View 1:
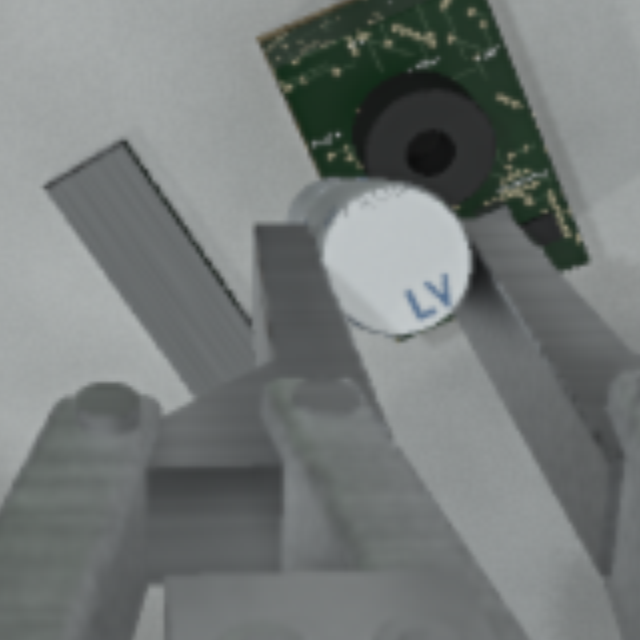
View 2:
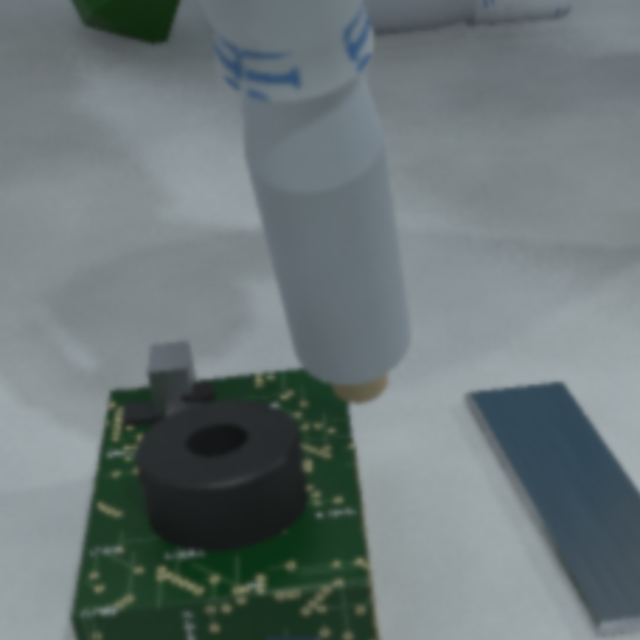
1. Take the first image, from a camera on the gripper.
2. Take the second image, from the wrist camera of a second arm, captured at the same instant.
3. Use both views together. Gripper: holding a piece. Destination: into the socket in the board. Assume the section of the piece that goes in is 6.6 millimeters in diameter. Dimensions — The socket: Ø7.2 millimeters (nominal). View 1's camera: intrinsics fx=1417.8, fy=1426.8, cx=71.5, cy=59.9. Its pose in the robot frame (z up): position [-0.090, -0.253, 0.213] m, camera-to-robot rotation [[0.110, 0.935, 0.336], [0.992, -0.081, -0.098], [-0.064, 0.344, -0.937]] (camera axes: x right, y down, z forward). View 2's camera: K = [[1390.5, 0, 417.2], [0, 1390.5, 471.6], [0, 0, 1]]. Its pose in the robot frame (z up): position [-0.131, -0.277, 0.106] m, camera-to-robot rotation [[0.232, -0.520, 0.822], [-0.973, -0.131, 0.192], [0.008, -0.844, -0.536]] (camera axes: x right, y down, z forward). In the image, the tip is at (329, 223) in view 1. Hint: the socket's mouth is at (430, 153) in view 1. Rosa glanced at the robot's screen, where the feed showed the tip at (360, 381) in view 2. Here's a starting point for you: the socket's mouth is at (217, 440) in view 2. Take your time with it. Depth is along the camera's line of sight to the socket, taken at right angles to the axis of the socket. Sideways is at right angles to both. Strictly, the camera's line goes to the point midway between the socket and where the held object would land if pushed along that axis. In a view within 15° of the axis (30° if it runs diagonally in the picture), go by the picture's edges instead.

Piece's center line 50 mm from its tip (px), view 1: (364, 242)
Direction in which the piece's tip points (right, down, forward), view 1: [0.11, 0.07, 0.99]
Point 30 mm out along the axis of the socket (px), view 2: (172, 192)
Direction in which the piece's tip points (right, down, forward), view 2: [0.09, 0.56, 0.83]
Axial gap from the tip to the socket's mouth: 4.6 mm
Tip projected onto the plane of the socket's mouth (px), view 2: (364, 416)
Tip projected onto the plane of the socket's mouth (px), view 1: (324, 210)
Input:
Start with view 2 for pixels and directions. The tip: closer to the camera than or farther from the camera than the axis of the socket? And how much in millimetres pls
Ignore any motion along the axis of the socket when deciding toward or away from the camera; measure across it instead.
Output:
Farther, 0.7 mm
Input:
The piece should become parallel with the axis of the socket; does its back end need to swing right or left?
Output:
Right
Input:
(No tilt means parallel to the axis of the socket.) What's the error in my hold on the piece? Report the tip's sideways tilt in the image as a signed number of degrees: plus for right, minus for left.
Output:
4.4°
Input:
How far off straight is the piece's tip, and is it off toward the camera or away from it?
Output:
22.8°, away from the camera
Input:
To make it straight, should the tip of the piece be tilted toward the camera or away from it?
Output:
The tip should be tilted 22.8° toward the camera.
